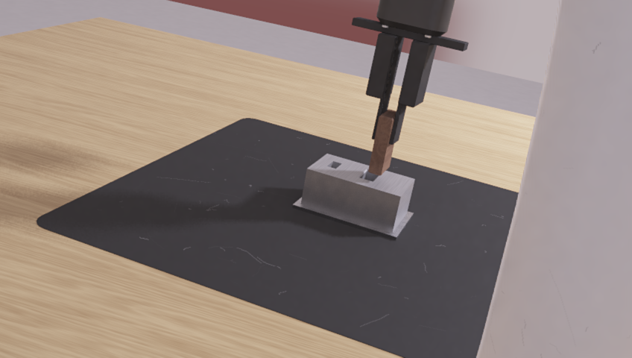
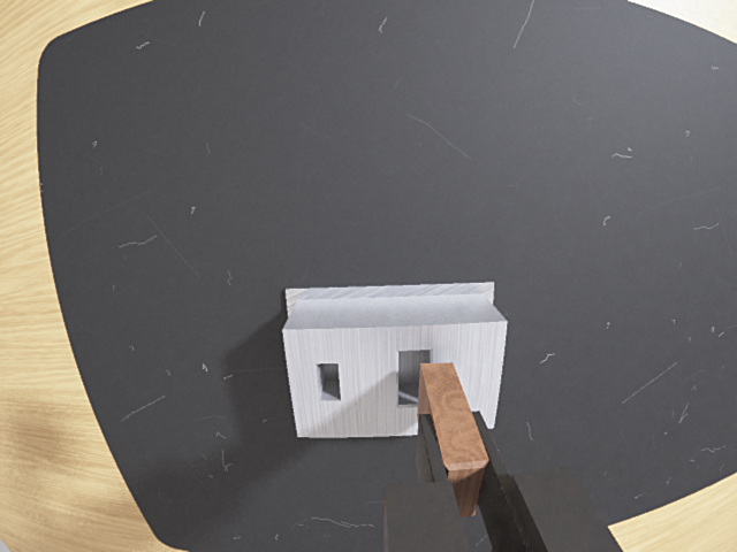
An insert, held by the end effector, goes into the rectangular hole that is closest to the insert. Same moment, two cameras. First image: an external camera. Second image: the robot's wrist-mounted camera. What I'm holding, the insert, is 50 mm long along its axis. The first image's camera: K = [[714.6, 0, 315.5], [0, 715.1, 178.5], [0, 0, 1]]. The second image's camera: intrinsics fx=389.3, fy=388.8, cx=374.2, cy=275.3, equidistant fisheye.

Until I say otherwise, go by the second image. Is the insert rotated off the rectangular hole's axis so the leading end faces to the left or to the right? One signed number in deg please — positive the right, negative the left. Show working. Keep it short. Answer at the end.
Leading end at [433, 388]
30 mm back along its center line: [448, 445]
If it were straight, that would be at [449, 441]
The difference has a component of 1.2 px to the left
At about 3.43 px/mm, that's 1.2 / 3.43 = 0.3 mm
Its rear end leans asin(0.3 / 30) = 1° that way, so its leading end points to the right
Answer: 1
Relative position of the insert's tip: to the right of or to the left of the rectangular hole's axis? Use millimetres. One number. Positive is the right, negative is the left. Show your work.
Leading end at [433, 388], rectangular hole at [414, 380]
Gap along the axis ≈ 6.4 mm
Pushed straight in, it lands at [431, 379]
Its miss has a component of 16.6 px to the right
Scale that way ≈ 2.71 px/mm
Offset = 16.6 / 2.71 = 6.1 mm
Answer: 6.1
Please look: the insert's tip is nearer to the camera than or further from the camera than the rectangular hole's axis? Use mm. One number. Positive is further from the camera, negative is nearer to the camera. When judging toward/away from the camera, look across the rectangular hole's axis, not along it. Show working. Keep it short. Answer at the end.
The second image: leading end at [433, 388], rectangular hole at [414, 380]
The first image: leading end at [378, 170], rectangular hole at [369, 175]
Let g be the gap along the axis, d the offset away from the second image's camera, and s the offset to the right in the second image
s ≈ 6.1 mm
In the second image it looks 4.6 mm out along the axis: 0.53 g + 0.85 d - 0.03 s = 4.6
In the first image it looks 5.5 mm out along the axis: 0.94 g - 0.34 d = 5.5
Solving: g = 6.4 mm, d = 1.6 mm
Answer: 1.6
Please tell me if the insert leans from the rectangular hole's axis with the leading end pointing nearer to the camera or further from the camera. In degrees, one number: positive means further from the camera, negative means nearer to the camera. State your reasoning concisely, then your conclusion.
Leading end at [433, 388]
30 mm back along its center line: [448, 445]
If it were straight, that would be at [449, 441]
The difference has a component of 3.5 px further from the camera
At about 2.46 px/mm, that's 3.5 / 2.46 = 1.4 mm
Its rear end leans asin(1.4 / 30) = 3° that way, so its leading end points nearer to the camera
Answer: -3
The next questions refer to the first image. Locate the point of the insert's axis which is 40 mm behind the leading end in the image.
[388, 124]
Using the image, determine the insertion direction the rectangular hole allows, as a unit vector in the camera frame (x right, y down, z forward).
[-0.17, 0.92, 0.36]
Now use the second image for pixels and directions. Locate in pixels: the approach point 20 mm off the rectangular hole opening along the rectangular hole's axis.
[420, 411]
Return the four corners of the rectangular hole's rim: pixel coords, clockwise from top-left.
[398, 353], [430, 351], [428, 404], [398, 406]
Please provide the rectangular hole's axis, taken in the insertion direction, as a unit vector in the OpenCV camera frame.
[-0.02, -0.27, 0.96]
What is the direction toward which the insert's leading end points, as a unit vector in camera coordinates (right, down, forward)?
[-0.02, -0.32, 0.95]
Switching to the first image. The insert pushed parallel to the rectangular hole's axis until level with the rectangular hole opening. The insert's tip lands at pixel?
[377, 177]
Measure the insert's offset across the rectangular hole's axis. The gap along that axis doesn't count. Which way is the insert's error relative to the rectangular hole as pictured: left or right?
Right
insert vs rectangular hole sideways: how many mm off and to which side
6.2 mm, right
